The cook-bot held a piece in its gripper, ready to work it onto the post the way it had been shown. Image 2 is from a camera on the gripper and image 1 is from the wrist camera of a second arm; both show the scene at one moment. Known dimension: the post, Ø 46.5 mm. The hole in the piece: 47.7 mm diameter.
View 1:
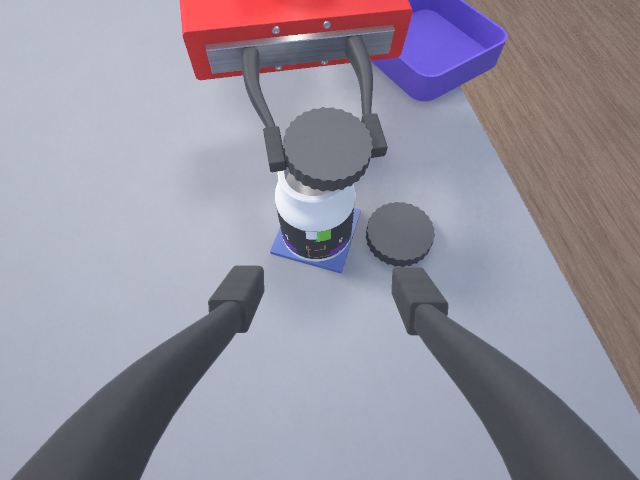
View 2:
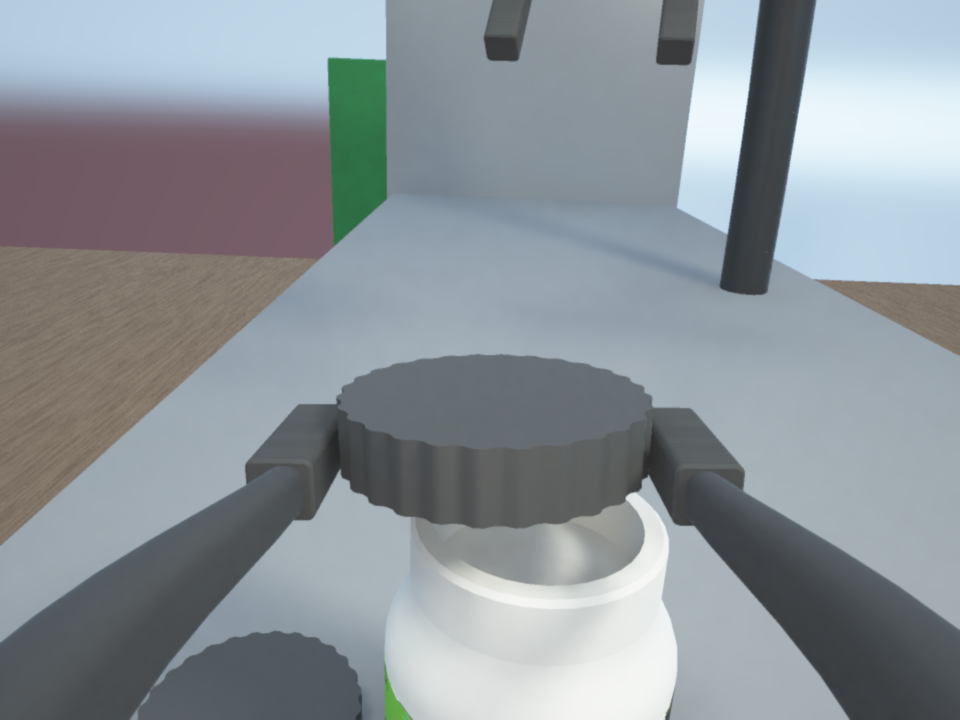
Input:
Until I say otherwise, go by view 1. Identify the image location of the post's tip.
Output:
(313, 171)
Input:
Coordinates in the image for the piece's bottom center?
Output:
(327, 154)
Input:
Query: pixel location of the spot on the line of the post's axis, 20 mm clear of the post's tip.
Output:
(312, 150)
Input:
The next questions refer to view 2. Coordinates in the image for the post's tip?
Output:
(538, 517)
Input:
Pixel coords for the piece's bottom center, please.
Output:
(493, 455)
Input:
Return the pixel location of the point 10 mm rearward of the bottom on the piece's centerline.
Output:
(494, 400)
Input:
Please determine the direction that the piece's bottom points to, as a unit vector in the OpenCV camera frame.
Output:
[0.00, 0.97, 0.25]
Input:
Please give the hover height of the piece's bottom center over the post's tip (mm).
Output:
12.9 mm
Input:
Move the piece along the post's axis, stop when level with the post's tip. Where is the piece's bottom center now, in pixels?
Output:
(490, 519)
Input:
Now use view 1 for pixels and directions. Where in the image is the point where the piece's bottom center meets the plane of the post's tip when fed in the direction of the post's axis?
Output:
(327, 167)
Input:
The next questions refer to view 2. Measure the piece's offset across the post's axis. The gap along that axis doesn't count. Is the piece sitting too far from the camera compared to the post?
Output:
No
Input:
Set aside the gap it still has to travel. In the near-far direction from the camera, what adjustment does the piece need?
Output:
Move it farther from the camera.
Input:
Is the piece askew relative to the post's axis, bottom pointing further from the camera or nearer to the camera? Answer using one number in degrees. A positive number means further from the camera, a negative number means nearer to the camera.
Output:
-5
